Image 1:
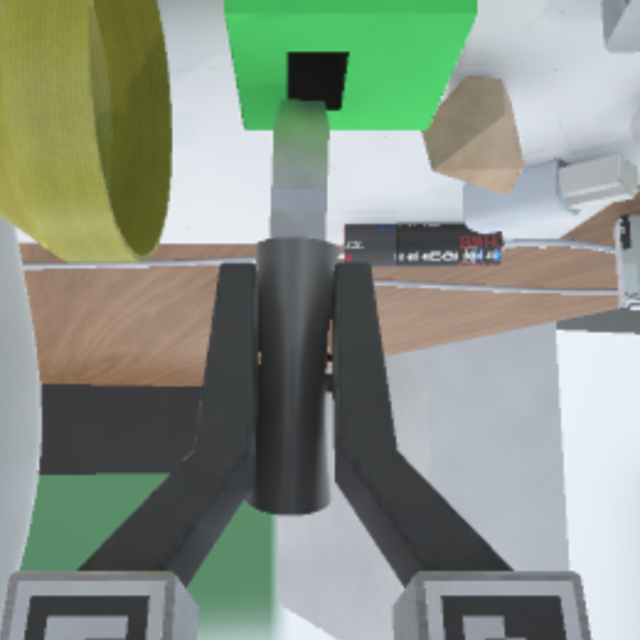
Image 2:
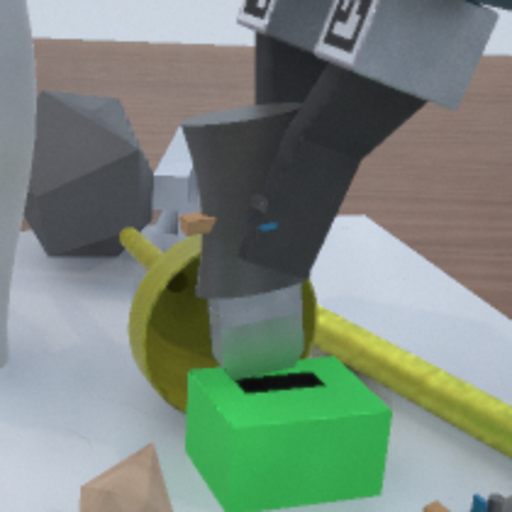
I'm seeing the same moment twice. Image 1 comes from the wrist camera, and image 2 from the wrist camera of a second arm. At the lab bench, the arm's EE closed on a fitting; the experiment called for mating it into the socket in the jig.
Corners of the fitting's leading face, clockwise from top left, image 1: [281, 99], [324, 101], [321, 128], [283, 127]
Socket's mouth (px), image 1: [315, 84]
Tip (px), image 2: [259, 369]
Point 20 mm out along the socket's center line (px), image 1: [316, 225]
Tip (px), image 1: [302, 115]
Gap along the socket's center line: 0.3 cm
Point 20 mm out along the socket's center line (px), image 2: [286, 294]
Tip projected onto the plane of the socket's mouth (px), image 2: [258, 380]
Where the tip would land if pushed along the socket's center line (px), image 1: [302, 96]
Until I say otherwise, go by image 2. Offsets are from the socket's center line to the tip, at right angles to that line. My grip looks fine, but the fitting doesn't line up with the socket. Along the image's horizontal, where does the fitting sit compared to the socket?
To the left of it.
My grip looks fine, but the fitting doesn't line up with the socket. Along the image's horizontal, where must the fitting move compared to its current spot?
To the right of it.
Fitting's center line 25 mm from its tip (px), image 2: [251, 256]
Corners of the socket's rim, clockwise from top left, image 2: [232, 379], [312, 371], [326, 385], [245, 394]
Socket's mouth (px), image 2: [279, 382]
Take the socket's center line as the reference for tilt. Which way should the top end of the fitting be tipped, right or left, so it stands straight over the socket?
It should be tipped right.
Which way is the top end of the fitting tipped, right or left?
It's tipped left.
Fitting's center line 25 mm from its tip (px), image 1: [295, 290]
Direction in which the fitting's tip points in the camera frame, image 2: [0.10, 0.87, 0.48]
